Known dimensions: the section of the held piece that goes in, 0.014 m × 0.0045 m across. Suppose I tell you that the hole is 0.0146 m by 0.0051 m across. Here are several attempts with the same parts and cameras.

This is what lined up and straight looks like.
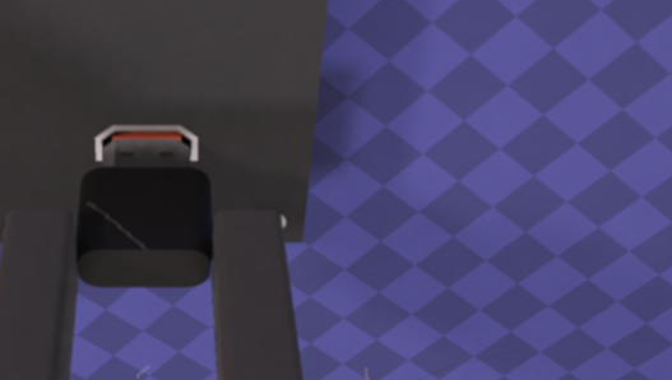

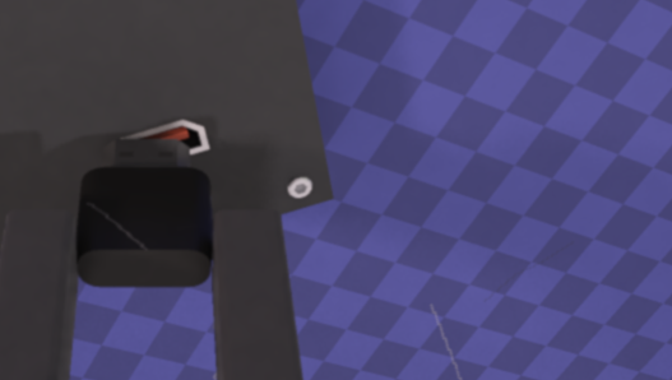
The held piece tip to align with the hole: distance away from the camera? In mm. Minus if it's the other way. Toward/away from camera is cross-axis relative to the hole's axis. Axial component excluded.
+1.2
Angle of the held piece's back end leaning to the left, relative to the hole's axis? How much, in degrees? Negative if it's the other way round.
+10
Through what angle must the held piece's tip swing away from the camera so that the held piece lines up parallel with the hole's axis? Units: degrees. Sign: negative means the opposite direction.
0
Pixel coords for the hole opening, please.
[156, 146]
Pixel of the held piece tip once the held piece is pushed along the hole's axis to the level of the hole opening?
[144, 143]
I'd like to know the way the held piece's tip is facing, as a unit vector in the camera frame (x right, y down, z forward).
[0.00, -0.60, 0.80]
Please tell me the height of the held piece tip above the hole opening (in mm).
1.7

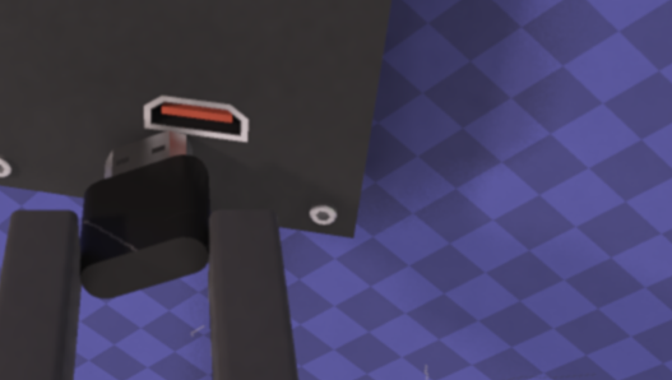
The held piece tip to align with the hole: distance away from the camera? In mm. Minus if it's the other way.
-8.2
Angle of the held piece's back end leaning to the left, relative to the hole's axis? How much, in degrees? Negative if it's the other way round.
-11
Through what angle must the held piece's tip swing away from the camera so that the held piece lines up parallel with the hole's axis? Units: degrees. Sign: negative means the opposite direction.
-8
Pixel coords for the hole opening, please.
[195, 117]
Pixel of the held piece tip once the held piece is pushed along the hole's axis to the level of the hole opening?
[148, 142]
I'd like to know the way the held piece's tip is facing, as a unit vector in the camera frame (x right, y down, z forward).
[0.00, -0.60, 0.80]
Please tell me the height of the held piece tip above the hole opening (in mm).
1.7

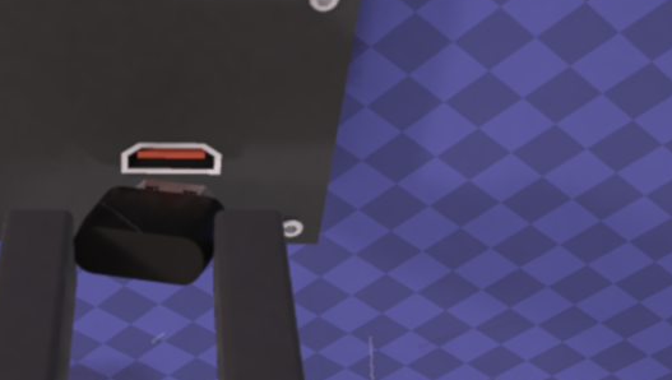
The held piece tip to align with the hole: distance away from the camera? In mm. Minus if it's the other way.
-1.9
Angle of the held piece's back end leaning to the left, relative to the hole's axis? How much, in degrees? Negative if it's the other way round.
+11
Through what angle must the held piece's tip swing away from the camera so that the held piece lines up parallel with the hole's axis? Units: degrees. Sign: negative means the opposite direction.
-29
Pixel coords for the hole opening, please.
[171, 158]
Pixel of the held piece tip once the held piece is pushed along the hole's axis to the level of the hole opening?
[175, 166]
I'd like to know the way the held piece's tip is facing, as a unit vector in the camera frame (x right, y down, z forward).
[0.20, -0.26, 0.94]
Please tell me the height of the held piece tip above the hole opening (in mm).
6.6

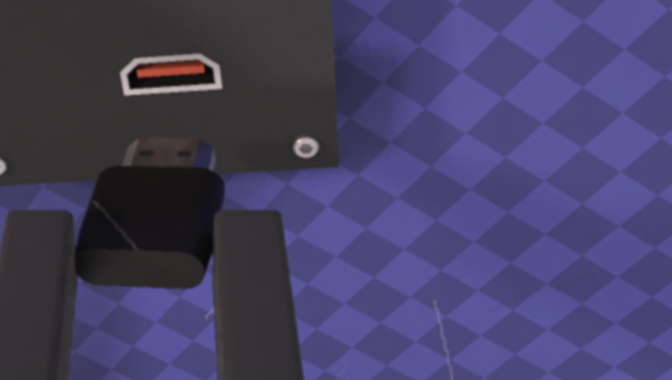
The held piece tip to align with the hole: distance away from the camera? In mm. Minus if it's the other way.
-5.8
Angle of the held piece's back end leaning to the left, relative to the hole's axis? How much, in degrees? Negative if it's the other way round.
+5
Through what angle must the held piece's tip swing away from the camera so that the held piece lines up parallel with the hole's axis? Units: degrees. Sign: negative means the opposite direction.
+1
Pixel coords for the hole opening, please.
[170, 74]
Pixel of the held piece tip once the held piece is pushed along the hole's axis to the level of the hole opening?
[176, 103]
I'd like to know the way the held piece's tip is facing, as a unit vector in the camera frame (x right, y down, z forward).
[0.17, -0.61, 0.78]
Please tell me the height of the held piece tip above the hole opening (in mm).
12.4

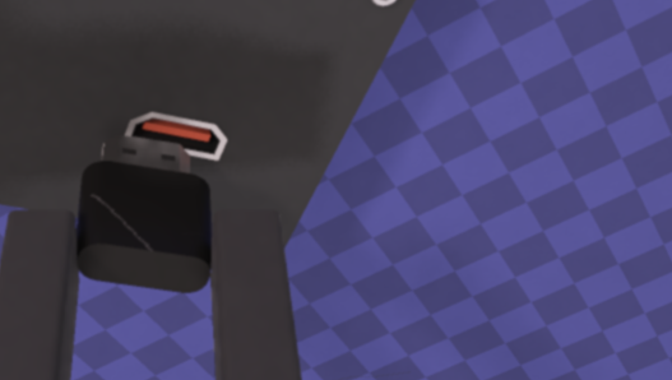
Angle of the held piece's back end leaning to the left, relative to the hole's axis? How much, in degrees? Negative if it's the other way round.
+4
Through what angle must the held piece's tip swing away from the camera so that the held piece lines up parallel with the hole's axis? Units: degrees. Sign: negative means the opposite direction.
-3
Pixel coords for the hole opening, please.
[177, 135]
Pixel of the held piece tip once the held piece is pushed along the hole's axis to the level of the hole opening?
[145, 138]
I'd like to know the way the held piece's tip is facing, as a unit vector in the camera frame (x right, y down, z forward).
[0.00, -0.60, 0.80]
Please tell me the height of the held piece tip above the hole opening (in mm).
2.8

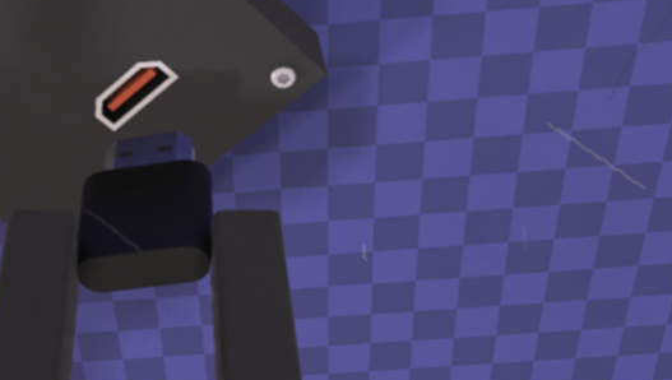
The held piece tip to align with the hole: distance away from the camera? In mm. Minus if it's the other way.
+4.0
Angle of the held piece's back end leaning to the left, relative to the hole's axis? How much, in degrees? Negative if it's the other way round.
+1
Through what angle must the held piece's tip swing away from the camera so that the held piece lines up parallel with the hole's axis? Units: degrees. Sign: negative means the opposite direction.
+2
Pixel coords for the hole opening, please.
[131, 92]
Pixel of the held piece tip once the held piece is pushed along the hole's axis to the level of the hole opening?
[150, 74]
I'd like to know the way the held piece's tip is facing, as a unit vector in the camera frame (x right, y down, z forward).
[0.02, -0.63, 0.78]
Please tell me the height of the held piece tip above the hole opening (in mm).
20.8

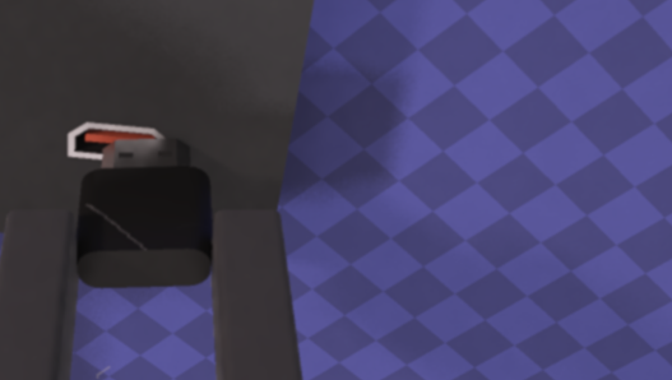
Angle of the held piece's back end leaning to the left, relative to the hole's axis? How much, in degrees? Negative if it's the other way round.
-4
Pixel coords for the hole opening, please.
[119, 143]
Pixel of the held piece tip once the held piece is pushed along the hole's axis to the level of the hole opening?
[146, 147]
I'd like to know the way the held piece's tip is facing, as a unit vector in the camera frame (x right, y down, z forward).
[0.00, -0.60, 0.80]
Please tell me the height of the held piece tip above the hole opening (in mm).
0.6
